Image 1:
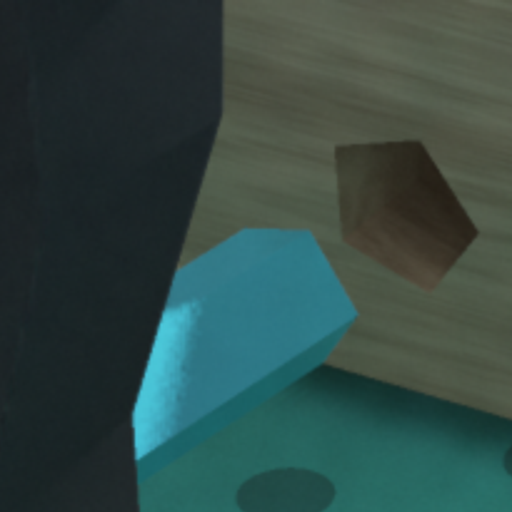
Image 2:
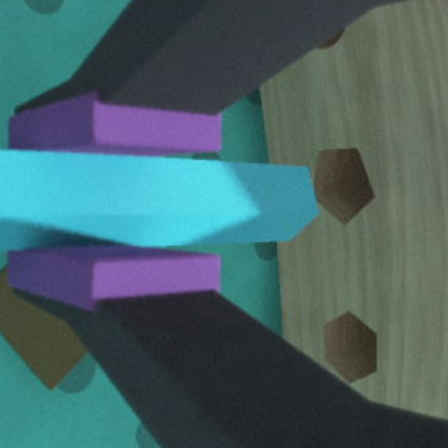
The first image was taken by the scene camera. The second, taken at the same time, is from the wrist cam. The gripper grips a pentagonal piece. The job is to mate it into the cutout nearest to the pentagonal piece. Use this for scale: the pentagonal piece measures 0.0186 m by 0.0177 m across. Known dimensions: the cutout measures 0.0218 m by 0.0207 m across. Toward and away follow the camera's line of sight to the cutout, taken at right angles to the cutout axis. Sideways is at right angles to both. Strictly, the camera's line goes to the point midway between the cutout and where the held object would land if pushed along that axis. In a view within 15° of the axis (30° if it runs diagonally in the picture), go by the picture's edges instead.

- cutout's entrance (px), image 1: (400, 211)
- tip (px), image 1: (298, 289)
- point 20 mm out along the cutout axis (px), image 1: (311, 284)
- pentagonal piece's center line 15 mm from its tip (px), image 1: (211, 344)
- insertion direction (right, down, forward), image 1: [0.50, -0.55, 0.67]
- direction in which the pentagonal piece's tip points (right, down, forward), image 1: [0.63, -0.51, 0.58]
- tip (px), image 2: (290, 200)
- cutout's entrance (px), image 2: (340, 183)
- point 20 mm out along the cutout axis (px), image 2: (294, 194)
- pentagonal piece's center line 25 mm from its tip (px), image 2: (213, 199)
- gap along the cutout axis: 23.9 mm
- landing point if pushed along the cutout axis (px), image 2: (346, 186)
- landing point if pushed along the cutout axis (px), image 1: (406, 200)
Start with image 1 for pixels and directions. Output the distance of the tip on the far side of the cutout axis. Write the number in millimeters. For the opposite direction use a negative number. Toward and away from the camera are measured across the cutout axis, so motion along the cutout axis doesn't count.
-1.8
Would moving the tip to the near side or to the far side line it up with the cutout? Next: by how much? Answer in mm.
far side, 1.8 mm
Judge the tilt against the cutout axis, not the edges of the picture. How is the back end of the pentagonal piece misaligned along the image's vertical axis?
Tilted up
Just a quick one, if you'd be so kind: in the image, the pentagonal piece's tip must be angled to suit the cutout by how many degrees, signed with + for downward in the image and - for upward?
-5.3°
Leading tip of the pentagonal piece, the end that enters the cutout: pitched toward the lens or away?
Toward the lens
